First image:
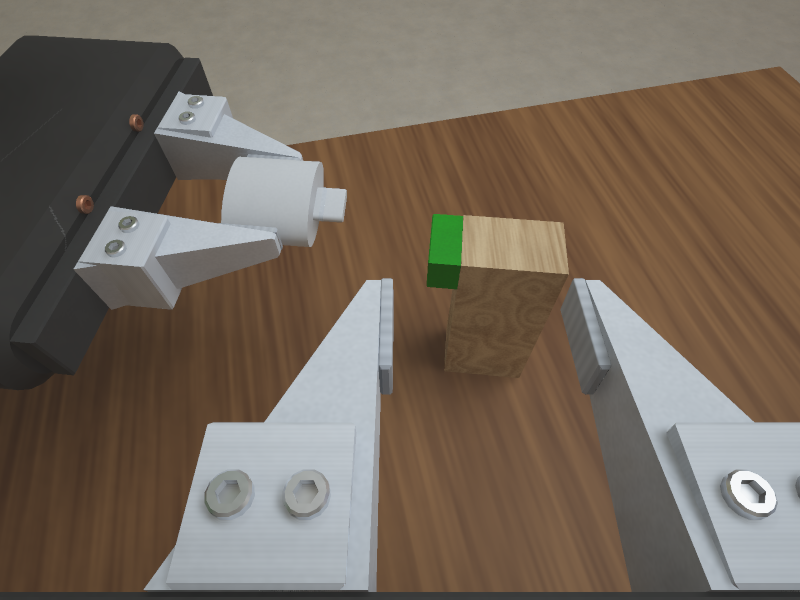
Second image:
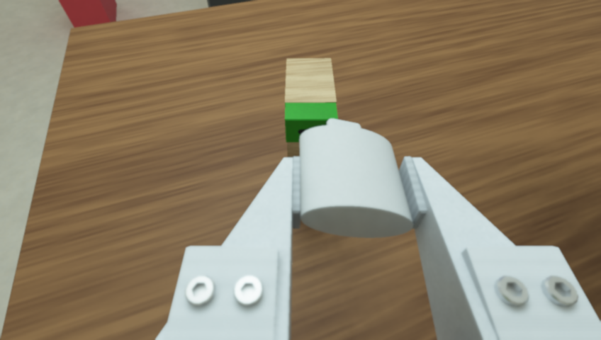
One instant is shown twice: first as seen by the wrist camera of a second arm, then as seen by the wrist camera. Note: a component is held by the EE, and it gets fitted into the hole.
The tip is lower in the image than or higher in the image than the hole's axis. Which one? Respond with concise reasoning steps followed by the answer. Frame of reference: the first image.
Tip at (344, 205), hole at (429, 250)
Gap along the axis ≈ 25.7 mm
Pushed straight in, it lands at (431, 212)
Its miss has a component of 37.8 px toward the top of the picture
Scale that way ≈ 3.15 px/mm
Offset = 37.8 / 3.15 = 12.0 mm
Final answer: Higher
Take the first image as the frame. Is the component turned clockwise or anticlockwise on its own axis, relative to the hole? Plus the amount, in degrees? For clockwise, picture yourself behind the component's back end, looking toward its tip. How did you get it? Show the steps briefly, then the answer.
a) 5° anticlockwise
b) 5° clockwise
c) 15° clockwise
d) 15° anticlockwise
Across its tip, its midline runs from (342, 221) to (346, 190)
Matched to the hole, that would run from (342, 218) to (347, 193)
So it's rolled about 15° clockwise
Final answer: c
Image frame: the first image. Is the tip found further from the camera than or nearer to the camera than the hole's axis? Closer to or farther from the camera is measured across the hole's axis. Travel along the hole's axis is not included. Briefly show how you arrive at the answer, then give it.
The first image: tip at (344, 205), hole at (429, 250)
The second image: tip at (343, 124), hole at (310, 131)
Let g be the gap along the axis, d the offset away from the first image's camera, and s the offset downward in the first image
s ≈ -12.0 mm
In the first image it looks 26.0 mm out along the axis: 1.0 g - 0.01 d = 26.0
In the second image it looks 9.9 mm across the axis (right is positive): -0.7 d + 0.72 s = 9.9
Solving: g = 25.7 mm, d = -26.5 mm
Final answer: Nearer
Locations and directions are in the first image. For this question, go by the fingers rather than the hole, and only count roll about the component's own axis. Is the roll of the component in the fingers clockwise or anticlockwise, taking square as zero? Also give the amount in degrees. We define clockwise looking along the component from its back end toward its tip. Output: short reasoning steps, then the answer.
Across its tip, its midline runs from (342, 221) to (346, 190)
Square in the fingers, that would run from (342, 218) to (347, 193)
So it's rolled about 15° clockwise
Final answer: 15° clockwise
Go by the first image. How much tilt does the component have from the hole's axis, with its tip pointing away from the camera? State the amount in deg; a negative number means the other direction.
0
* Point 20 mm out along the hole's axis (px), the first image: (372, 245)
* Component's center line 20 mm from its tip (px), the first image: (278, 201)
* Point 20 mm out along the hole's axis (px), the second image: (312, 168)
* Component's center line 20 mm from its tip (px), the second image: (351, 176)
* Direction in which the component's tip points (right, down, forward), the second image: [-0.01, -0.78, 0.63]
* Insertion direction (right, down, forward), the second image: [-0.01, -0.78, 0.63]
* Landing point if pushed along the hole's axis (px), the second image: (336, 74)
